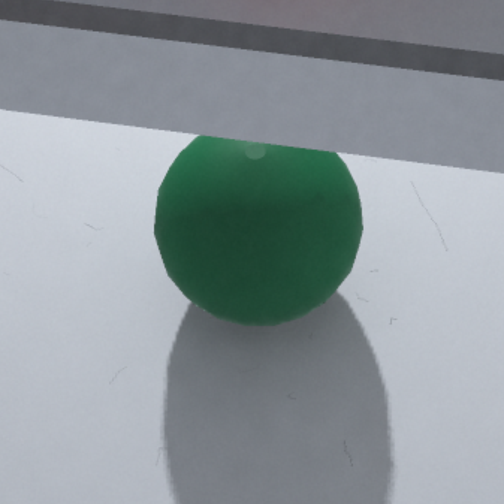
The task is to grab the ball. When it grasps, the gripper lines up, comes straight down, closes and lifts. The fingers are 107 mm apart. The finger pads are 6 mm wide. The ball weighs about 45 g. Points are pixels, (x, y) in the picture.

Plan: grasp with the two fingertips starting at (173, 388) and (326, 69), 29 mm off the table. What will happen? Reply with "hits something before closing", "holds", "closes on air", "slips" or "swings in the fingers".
holds
